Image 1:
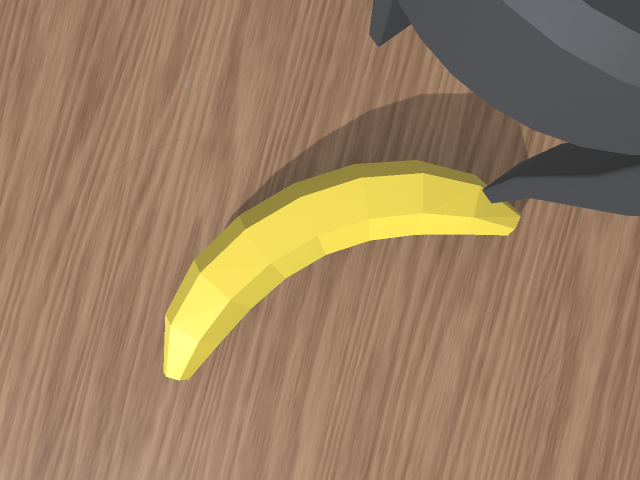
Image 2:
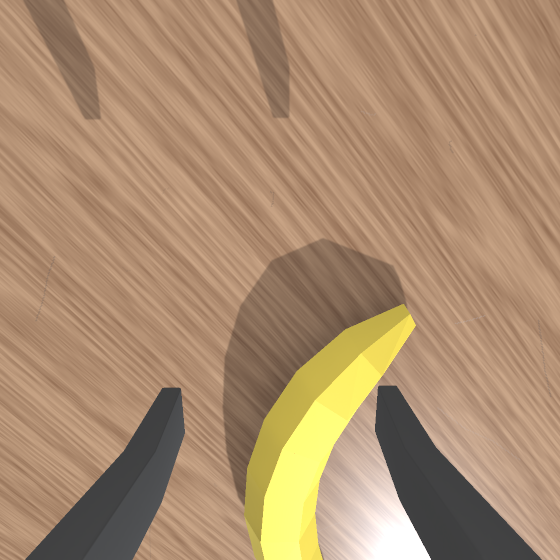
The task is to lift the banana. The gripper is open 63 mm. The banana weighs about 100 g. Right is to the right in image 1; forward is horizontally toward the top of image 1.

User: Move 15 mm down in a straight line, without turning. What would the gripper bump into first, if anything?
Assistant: Nothing
